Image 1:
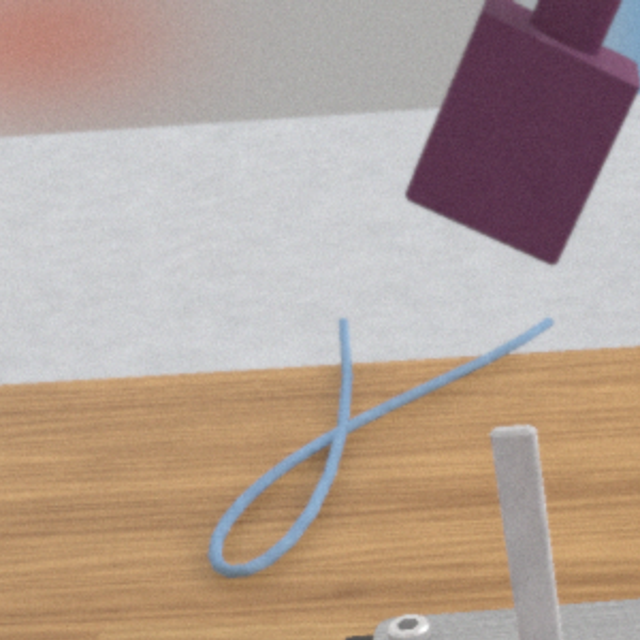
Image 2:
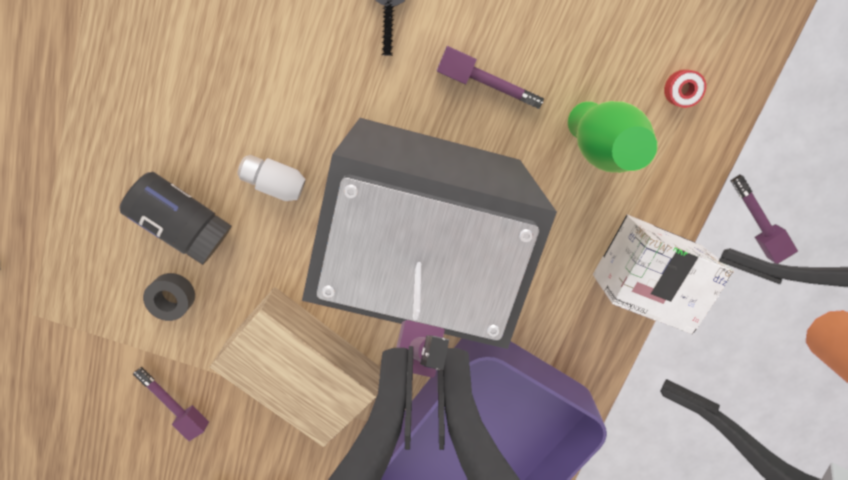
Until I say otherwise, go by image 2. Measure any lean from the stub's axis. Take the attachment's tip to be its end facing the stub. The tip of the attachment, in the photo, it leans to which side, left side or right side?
left
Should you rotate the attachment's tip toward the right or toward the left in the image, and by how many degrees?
Toward the right, 5°
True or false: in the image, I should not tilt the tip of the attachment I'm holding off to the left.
True
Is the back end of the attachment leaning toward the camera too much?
Yes
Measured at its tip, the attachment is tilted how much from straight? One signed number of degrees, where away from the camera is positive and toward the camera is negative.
+30°
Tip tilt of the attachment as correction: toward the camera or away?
As correction, the tip should be tilted 30° toward the camera.
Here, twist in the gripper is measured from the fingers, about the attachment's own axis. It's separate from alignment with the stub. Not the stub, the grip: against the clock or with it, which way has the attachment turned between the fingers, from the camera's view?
with
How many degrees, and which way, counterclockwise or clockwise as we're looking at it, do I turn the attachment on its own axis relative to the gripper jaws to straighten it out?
12 degrees counterclockwise
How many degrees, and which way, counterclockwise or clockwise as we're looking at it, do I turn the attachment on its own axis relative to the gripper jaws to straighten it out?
12 degrees counterclockwise
